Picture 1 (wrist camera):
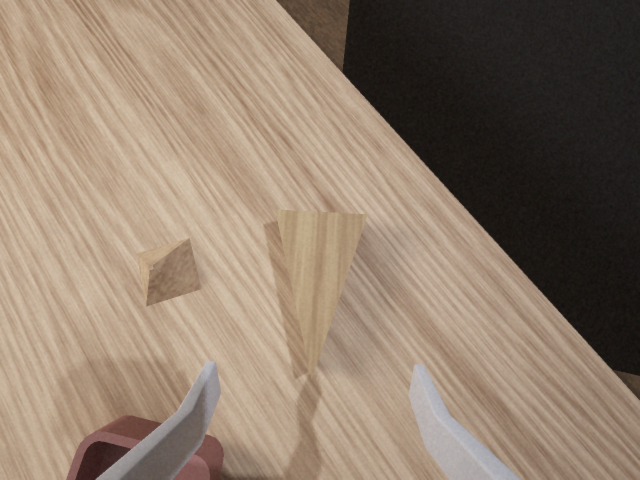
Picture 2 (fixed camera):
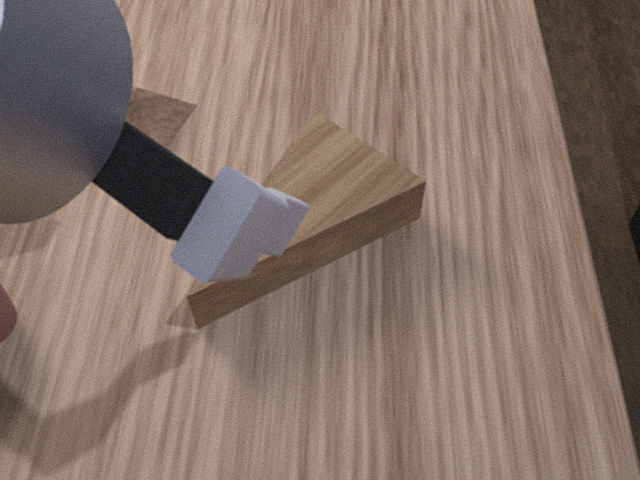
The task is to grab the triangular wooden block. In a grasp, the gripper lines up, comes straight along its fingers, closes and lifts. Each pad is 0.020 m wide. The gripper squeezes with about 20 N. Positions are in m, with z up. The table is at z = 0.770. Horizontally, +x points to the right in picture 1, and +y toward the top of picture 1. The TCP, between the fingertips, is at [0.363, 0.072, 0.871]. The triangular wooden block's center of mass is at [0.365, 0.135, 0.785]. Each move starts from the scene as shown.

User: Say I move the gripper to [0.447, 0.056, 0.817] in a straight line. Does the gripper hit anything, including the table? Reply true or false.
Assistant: false

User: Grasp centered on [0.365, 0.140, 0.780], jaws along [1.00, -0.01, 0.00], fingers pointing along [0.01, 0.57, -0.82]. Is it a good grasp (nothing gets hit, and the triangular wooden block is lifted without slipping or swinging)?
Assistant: Yes

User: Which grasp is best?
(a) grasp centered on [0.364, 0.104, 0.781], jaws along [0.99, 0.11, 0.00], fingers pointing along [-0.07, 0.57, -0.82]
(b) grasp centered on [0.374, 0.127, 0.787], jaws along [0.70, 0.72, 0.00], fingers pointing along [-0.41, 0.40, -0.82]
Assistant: (a)

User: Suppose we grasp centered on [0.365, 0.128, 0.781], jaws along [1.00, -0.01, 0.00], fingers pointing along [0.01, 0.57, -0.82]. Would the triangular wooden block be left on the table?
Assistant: No.

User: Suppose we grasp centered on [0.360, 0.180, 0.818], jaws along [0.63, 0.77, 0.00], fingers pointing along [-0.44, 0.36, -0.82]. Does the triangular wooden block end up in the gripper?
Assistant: No

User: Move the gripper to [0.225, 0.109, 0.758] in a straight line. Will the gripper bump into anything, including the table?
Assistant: Yes

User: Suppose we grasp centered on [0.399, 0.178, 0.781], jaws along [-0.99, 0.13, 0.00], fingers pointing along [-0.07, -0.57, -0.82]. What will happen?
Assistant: A finger hits the triangular wooden block on the way in.

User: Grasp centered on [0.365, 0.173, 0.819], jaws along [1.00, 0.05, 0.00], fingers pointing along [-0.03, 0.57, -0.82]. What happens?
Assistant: The fingers miss it, and close on air.

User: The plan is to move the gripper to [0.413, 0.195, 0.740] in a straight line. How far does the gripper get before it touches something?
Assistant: About 0.095 m

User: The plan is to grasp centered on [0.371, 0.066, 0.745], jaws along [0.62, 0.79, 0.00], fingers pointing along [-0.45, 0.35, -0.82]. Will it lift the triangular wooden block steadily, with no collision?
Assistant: No.

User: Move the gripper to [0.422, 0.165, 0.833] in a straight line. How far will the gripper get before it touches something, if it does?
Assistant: All the way
